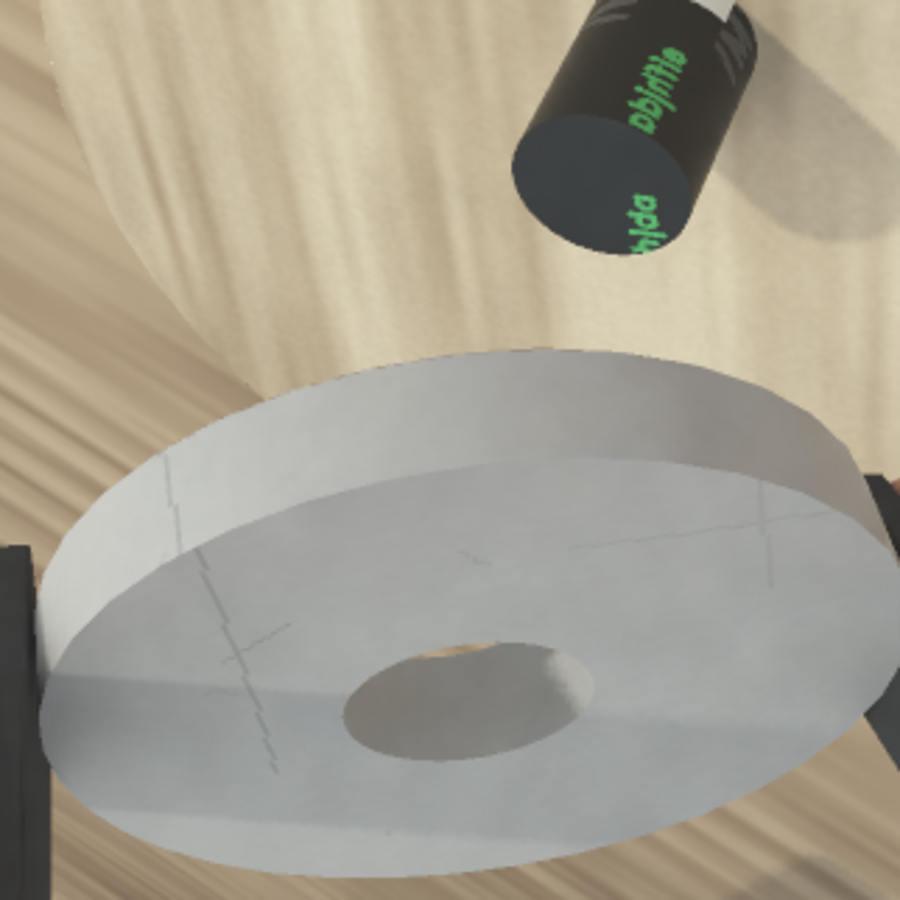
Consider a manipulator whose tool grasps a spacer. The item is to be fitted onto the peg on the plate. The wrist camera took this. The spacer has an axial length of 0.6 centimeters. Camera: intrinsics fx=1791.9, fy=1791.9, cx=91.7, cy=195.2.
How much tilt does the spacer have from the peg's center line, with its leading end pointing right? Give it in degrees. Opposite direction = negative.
-32

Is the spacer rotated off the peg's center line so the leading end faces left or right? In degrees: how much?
left, 32°

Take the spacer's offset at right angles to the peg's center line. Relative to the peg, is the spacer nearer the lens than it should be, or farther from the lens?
Nearer

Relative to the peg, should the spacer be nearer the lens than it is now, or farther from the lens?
Farther

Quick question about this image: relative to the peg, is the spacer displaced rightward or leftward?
It's displaced rightward.

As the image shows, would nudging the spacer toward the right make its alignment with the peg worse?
Yes
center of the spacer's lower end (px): (445, 598)
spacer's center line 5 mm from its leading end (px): (464, 689)
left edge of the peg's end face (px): (515, 149)
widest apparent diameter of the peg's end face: 187 px
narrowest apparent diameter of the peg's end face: 130 px
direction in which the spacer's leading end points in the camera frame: [-0.05, -0.73, 0.68]
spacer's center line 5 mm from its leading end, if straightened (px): (408, 677)
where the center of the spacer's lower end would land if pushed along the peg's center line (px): (642, 176)
